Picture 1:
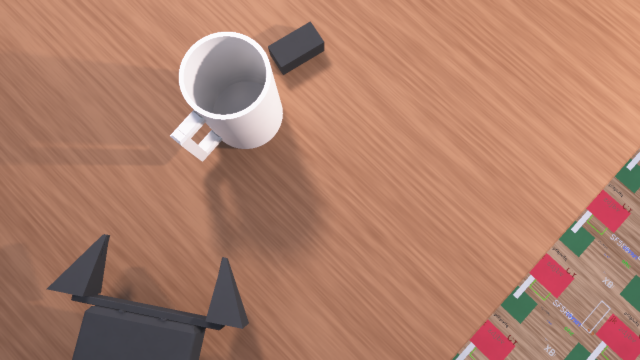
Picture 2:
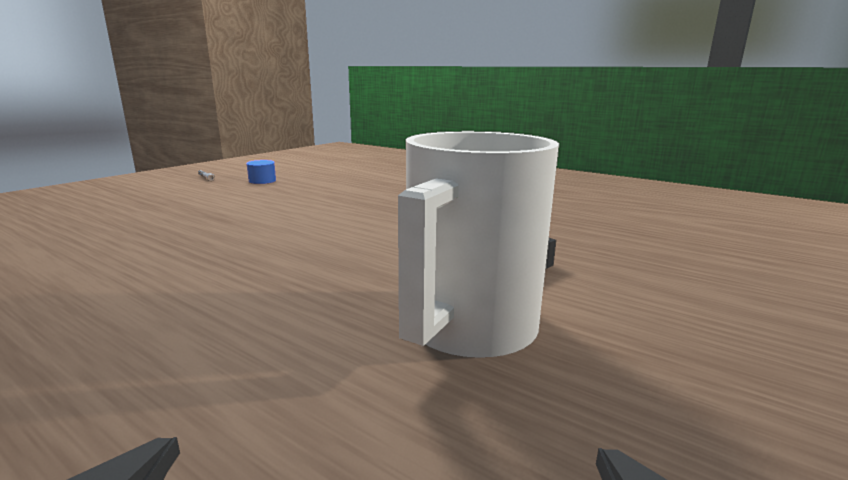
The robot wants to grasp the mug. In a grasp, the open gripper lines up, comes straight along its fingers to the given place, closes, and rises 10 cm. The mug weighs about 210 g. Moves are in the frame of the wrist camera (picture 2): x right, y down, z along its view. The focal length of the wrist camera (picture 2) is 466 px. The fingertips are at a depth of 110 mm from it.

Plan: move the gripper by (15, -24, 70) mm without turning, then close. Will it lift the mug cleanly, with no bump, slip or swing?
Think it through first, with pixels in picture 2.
Open fingertips: (313, 302) and (568, 308)
Their height above the table: 42 mm
Way in: clear.
Between the pads: nothing. They close 6 mm short of it.
Answer: No
